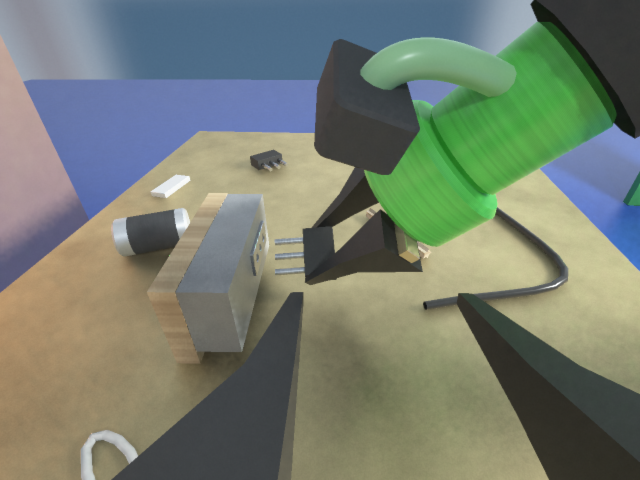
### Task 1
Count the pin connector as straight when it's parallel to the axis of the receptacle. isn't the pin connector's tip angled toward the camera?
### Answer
yes

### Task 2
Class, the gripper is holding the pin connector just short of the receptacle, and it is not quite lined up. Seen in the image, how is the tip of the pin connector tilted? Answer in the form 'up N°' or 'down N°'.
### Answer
down 4°

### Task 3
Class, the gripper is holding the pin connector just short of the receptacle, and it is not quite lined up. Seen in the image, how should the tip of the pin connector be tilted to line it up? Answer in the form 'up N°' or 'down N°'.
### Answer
up 4°

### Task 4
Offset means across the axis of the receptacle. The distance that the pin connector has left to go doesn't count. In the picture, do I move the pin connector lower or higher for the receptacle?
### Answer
Move it higher in the picture.

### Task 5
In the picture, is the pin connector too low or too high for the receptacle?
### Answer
It's too low in the picture.
